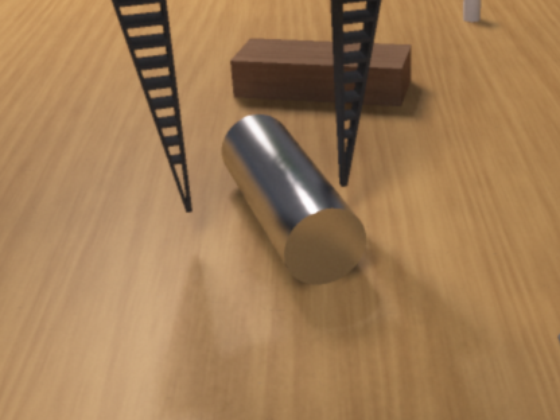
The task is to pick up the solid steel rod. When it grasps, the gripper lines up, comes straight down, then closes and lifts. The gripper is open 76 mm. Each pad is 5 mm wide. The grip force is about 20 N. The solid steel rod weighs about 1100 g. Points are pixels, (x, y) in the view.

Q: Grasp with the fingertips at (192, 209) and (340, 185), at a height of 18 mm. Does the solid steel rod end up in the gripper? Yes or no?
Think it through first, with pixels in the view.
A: Way in: clear.
The fingers overlap it by 21 mm from their tips.
Width at the pads: 39 mm
Once gripped, the pads press on it head-on.
Weight: about 1100 g
Center of mass: (287, 192), 1 mm horizontally from the middle of where it's gripped
The pads can hold that.
Answer: Yes
